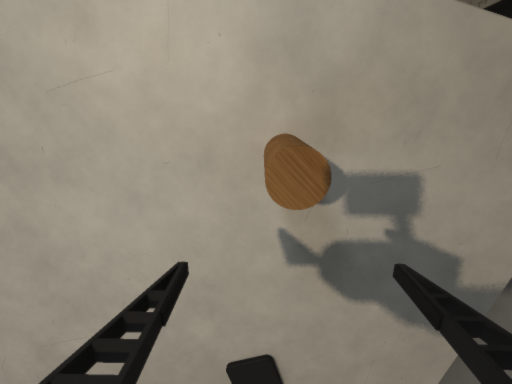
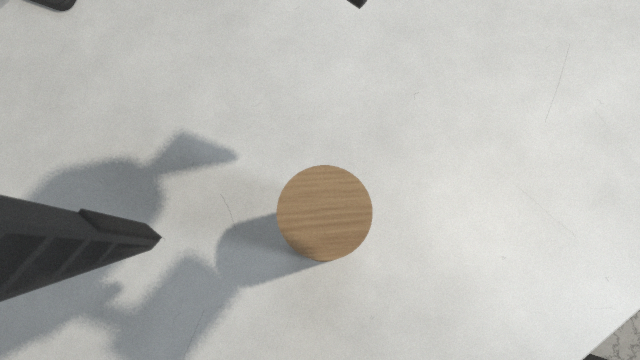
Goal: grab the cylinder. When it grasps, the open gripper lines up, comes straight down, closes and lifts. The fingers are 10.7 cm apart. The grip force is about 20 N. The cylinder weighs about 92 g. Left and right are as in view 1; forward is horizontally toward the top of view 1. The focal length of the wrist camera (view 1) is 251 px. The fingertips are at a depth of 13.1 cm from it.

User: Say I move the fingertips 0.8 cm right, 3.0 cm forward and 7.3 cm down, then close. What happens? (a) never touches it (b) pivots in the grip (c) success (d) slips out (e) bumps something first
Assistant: c
